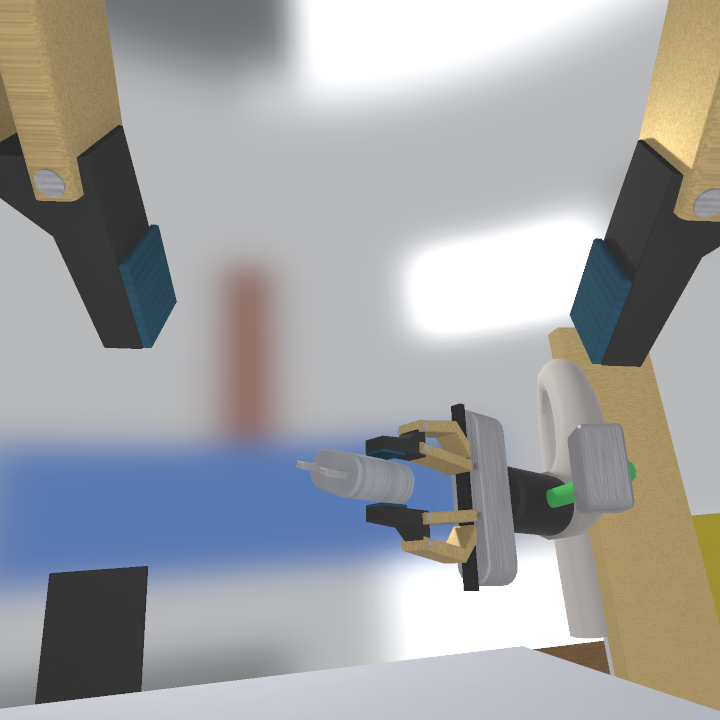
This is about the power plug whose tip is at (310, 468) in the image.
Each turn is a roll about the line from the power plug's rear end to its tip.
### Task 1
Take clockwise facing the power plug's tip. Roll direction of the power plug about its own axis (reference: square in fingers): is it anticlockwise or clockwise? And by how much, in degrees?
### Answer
Clockwise, 18°
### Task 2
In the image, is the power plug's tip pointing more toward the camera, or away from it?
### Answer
Toward
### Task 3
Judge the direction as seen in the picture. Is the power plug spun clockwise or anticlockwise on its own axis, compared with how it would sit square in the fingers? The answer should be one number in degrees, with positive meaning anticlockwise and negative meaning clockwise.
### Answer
-18
